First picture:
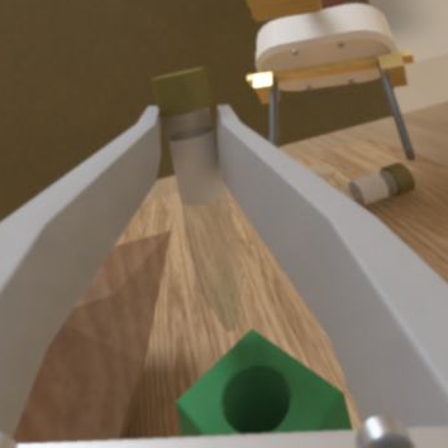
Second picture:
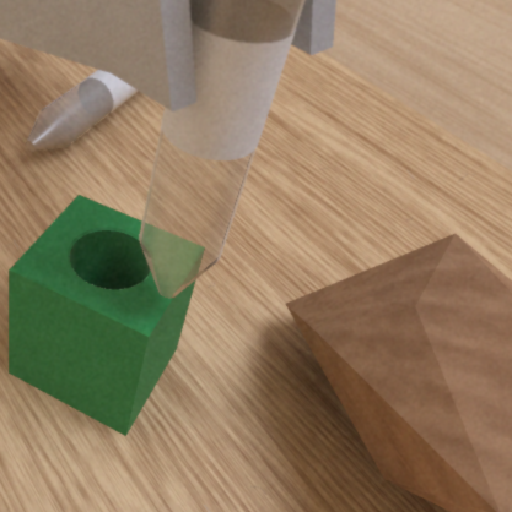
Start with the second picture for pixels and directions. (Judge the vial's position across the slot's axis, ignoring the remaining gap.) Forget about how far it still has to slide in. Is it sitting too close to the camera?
Yes

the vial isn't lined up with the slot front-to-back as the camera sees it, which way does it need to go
back, away from the camera

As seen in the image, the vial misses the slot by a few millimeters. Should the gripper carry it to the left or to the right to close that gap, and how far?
To the left, 15.3 mm

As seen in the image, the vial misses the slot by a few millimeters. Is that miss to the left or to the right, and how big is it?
To the right, 15.3 mm
